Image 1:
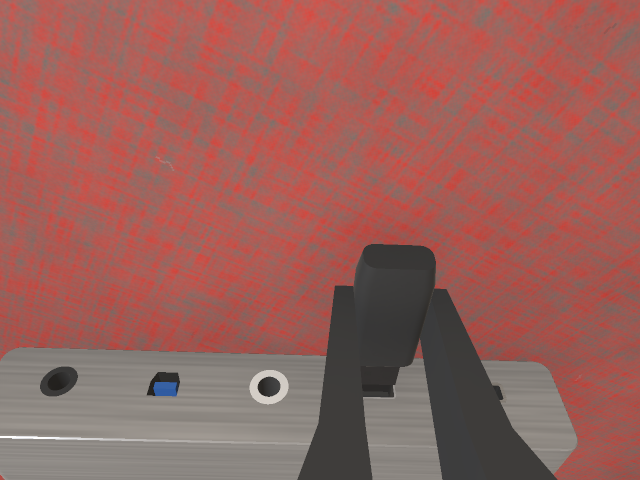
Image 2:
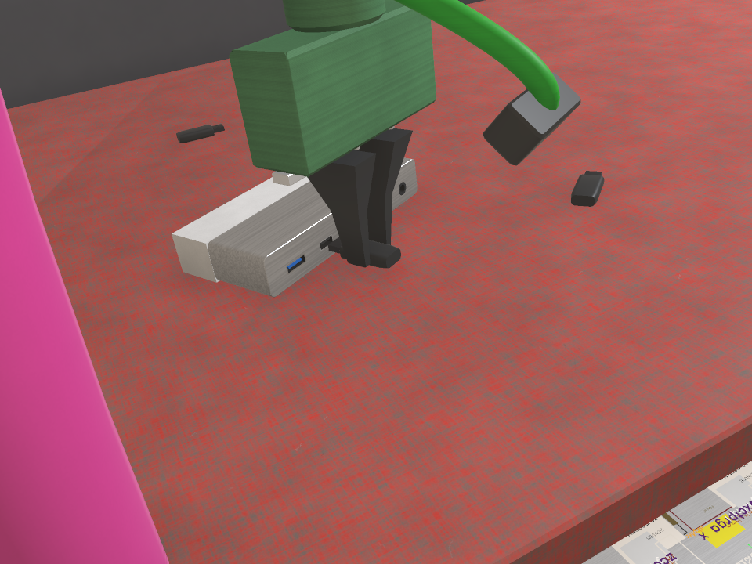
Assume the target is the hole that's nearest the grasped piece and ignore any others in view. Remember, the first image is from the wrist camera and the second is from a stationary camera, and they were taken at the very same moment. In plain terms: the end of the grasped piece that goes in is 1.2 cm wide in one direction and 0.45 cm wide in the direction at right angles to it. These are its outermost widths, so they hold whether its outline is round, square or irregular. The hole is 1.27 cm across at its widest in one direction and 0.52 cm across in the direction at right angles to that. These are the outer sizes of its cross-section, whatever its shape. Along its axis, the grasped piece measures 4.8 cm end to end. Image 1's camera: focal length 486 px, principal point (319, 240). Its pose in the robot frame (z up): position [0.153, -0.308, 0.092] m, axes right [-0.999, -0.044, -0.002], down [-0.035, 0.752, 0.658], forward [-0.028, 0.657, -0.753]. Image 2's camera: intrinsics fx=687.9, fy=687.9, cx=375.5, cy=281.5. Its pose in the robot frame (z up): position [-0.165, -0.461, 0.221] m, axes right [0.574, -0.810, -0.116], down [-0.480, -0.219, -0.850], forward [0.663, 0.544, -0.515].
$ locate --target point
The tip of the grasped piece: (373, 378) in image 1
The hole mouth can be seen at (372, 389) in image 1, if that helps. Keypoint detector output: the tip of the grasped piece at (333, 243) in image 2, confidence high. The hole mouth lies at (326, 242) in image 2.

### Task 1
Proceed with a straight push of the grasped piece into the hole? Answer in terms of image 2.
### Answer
Yes. It's lined up and straight, so guide it straight in.
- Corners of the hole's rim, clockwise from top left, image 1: (350, 381), (392, 382), (394, 397), (351, 396)
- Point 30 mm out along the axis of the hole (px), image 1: (385, 324)
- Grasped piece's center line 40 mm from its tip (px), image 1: (394, 281)
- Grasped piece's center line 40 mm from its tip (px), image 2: (383, 255)
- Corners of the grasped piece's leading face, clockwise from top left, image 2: (327, 244), (338, 236), (339, 242), (328, 250)
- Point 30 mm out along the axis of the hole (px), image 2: (362, 251)
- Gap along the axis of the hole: 6 mm
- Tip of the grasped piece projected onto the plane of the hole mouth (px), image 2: (326, 242)
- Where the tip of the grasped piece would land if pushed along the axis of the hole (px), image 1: (371, 389)
